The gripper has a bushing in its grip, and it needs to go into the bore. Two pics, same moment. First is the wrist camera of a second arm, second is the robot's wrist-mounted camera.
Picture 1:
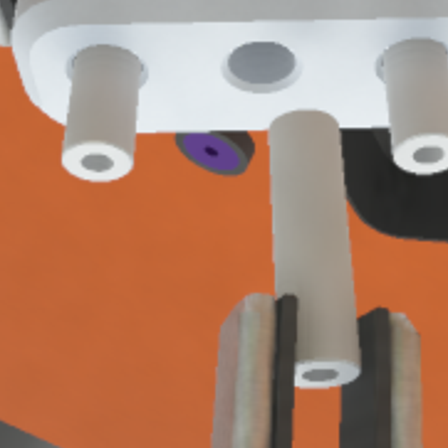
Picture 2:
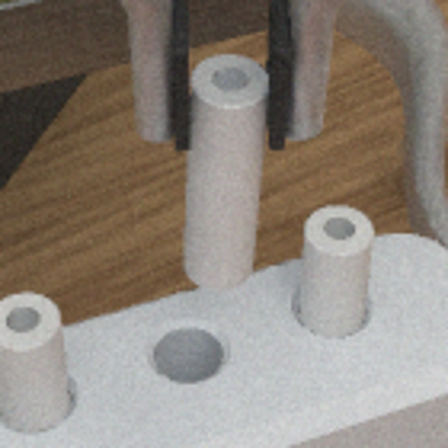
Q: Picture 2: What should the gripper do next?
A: Tilt the bushing's back end 2.2° left and 3.1° to the far side, pivoting on its leading end. Move the bushing 3.3 mm left and 3.4 mm to the near side. Then push it straight in.
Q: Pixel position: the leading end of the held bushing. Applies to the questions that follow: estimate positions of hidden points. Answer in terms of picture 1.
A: (303, 128)
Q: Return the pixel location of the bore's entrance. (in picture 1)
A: (261, 68)
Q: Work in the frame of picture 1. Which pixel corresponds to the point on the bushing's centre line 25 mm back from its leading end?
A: (319, 360)
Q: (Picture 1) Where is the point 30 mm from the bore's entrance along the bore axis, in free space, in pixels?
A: (266, 313)
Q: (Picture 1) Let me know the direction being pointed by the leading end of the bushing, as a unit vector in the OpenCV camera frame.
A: [-0.05, -0.81, 0.59]
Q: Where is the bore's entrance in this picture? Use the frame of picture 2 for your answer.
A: (188, 350)
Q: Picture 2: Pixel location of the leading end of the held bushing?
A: (218, 263)
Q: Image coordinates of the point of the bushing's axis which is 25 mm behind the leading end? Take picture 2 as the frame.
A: (229, 89)
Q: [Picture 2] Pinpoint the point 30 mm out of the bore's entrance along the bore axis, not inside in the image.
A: (184, 145)
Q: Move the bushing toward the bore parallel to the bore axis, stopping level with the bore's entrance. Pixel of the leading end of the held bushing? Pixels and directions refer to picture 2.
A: (218, 325)
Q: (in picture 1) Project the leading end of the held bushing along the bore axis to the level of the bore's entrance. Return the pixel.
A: (300, 56)
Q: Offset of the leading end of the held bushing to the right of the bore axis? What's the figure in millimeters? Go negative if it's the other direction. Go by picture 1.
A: 4.3
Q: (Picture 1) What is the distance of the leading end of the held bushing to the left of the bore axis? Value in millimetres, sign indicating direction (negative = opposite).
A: -4.3
